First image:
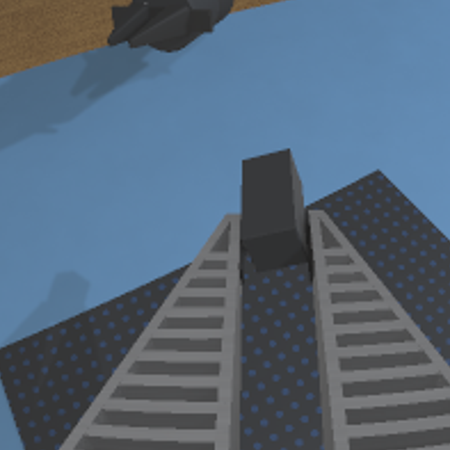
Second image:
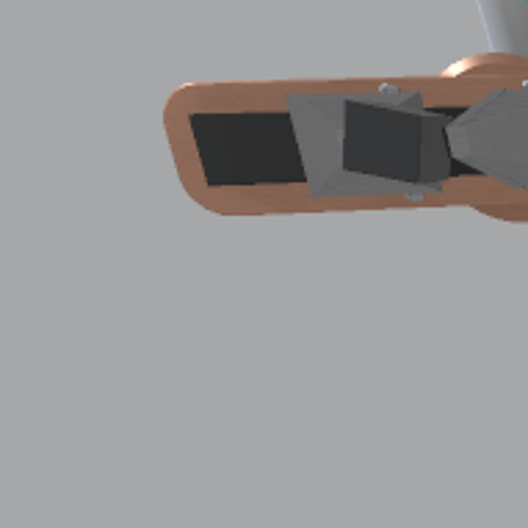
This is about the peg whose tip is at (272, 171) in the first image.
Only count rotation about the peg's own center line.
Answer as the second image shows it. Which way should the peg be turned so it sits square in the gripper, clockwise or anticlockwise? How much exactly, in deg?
15° anticlockwise

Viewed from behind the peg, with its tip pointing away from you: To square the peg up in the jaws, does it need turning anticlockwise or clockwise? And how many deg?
15° clockwise
